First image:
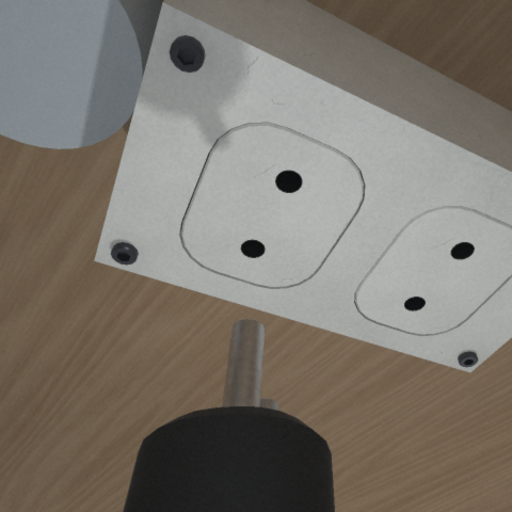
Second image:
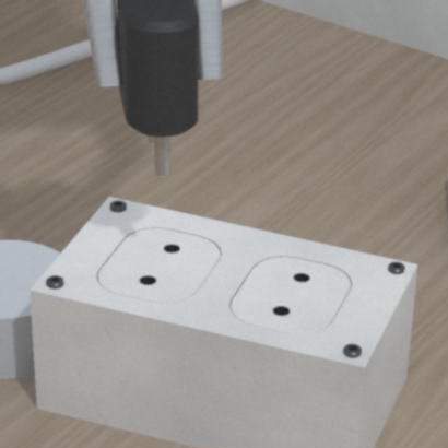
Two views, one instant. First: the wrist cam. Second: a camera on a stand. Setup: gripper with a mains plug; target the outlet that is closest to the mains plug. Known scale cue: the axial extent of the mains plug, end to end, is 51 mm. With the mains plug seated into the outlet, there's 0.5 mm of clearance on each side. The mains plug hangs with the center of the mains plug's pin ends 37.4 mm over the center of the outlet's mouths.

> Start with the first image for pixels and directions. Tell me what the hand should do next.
Turn the mains plug 29 degrees clockwise, as seen from its rear end. Then guide it straight in.
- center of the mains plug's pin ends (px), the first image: (257, 368)
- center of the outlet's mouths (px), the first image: (269, 217)
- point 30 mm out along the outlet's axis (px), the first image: (262, 331)
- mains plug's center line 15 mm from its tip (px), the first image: (250, 469)
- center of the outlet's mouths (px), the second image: (160, 264)
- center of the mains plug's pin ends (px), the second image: (158, 157)
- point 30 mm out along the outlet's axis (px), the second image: (159, 179)
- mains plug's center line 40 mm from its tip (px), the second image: (157, 33)
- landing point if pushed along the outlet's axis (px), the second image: (159, 263)
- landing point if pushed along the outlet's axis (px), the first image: (268, 216)
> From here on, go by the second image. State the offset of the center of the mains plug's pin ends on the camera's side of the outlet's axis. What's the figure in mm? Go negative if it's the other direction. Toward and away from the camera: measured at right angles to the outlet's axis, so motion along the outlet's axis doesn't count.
-0.3
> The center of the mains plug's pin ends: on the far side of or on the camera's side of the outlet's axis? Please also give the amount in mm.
far side, 0.3 mm
